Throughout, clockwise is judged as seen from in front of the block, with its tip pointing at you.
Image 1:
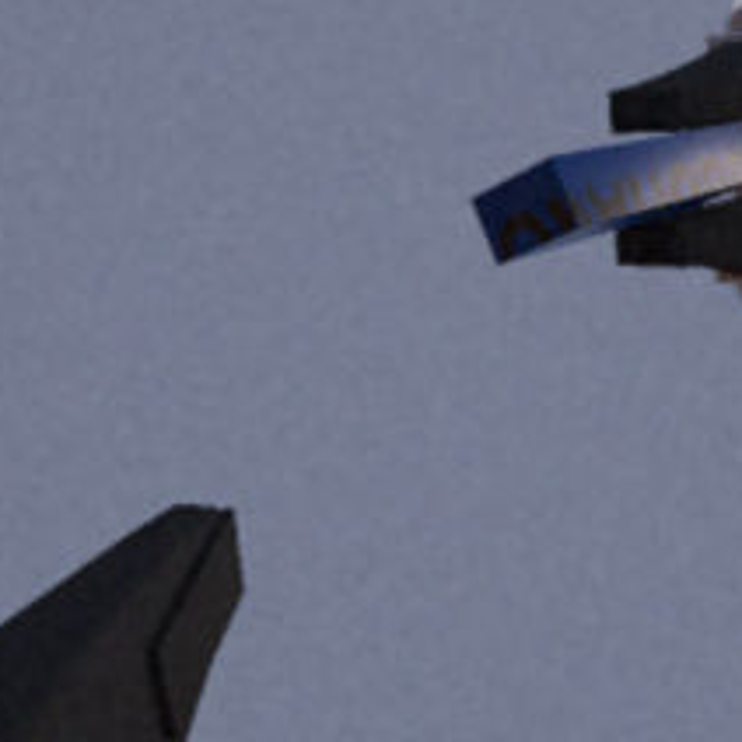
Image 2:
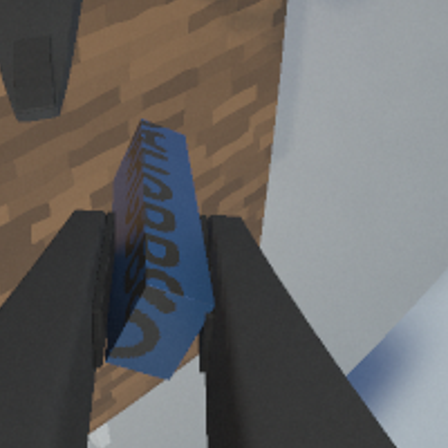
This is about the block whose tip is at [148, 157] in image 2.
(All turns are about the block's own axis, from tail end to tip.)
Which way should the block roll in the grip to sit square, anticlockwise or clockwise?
Clockwise
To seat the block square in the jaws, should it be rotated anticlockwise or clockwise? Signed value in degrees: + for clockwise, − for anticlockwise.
21
